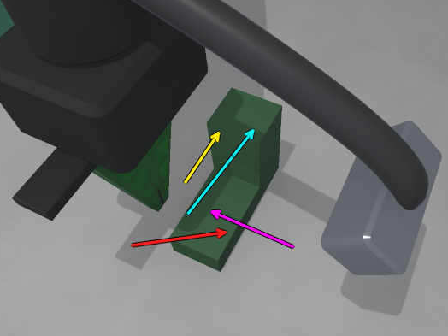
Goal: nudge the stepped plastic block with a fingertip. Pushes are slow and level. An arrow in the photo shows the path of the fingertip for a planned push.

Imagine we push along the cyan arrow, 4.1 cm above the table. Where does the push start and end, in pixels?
From (188, 213) to (252, 130)

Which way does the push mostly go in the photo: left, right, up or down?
up

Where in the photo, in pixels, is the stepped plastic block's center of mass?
(236, 172)

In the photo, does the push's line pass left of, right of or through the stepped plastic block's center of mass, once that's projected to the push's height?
Through it

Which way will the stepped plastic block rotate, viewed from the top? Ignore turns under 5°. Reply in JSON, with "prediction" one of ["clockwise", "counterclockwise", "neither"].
{"prediction": "neither"}
